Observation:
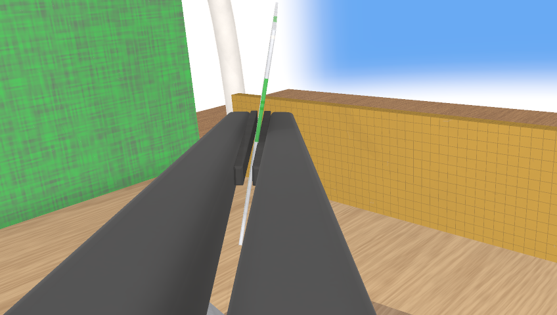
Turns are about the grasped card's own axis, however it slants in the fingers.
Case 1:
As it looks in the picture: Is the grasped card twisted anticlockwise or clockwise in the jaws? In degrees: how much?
9° clockwise
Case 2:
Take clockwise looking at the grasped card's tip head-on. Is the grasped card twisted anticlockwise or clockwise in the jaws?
Anticlockwise
